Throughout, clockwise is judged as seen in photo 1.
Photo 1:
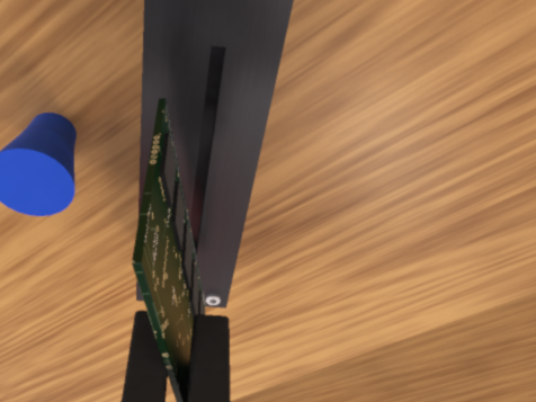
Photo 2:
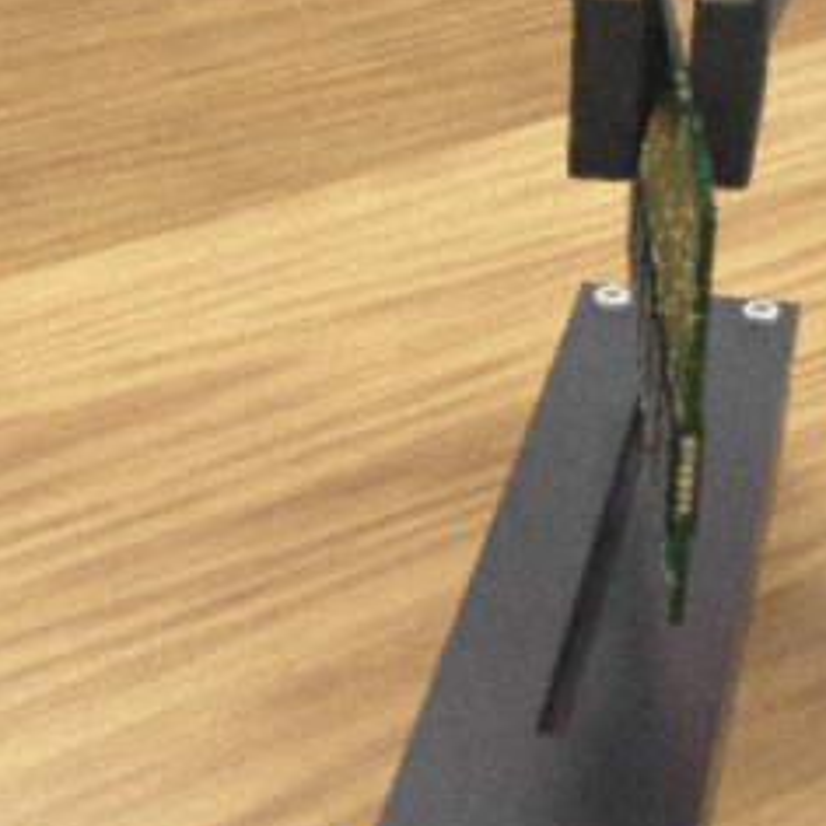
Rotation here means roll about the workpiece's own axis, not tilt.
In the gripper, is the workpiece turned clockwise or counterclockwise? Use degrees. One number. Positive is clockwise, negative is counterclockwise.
-11
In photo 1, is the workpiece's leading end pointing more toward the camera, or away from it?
Away
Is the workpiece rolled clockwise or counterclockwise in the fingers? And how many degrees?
11° counterclockwise
